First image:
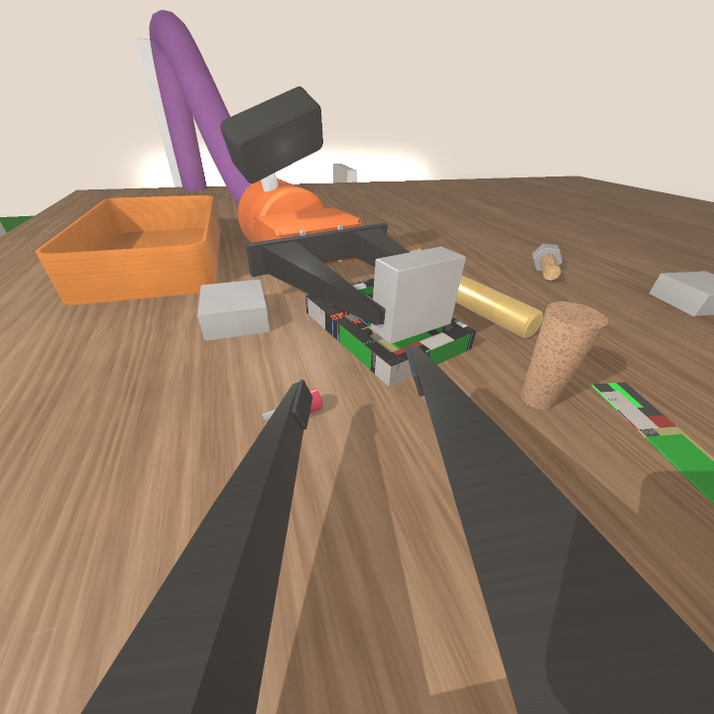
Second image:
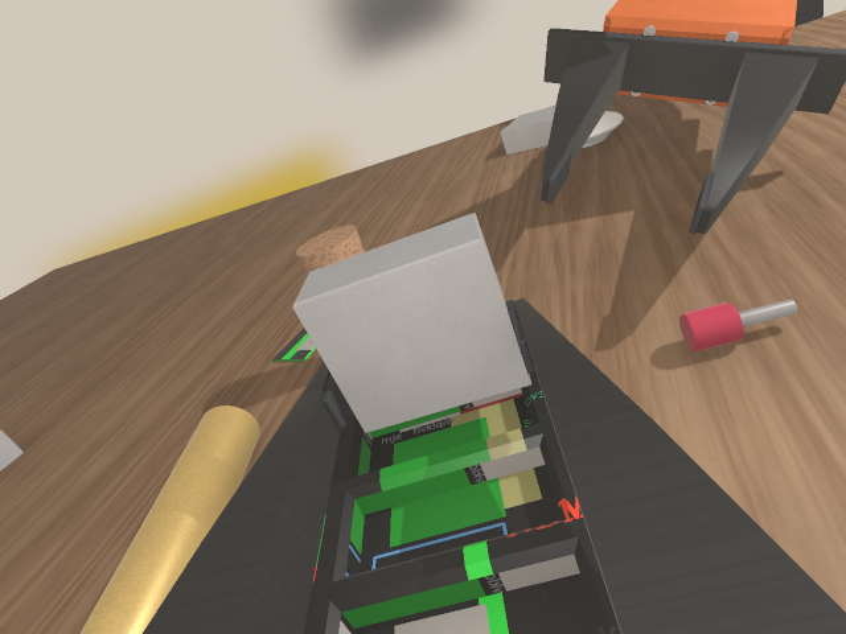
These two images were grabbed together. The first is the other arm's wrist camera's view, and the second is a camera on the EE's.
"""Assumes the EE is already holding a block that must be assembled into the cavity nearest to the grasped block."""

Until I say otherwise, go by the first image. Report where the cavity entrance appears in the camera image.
[410, 329]
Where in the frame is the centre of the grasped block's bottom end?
[411, 326]
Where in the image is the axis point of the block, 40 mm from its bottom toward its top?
[420, 264]
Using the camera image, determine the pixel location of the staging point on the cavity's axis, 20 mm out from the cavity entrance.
[414, 302]
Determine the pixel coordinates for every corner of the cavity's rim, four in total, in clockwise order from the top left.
[369, 333], [427, 313], [450, 326], [391, 349]
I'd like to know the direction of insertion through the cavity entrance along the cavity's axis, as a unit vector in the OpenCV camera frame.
[-0.03, 0.81, 0.59]
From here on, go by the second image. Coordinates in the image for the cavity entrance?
[438, 419]
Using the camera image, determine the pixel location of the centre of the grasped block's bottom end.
[445, 388]
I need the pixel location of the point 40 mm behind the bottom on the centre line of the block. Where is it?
[392, 270]
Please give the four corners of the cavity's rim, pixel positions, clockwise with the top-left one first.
[361, 419], [515, 371], [530, 419], [354, 471]
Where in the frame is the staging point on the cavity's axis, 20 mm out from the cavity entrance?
[414, 365]
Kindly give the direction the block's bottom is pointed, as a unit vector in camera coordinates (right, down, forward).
[0.35, 0.81, 0.46]
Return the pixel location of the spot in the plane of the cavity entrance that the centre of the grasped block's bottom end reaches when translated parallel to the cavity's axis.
[452, 404]
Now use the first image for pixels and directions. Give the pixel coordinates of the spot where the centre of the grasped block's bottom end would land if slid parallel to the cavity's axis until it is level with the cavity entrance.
[410, 335]
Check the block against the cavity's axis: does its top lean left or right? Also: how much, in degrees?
0°
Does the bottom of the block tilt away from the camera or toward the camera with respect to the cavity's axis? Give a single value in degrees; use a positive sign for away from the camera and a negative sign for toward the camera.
-1
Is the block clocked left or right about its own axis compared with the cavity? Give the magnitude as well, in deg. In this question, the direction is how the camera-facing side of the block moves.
Left, 2°
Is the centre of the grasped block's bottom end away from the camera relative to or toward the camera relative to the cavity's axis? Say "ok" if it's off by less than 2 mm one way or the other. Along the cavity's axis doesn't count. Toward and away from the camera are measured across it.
Toward
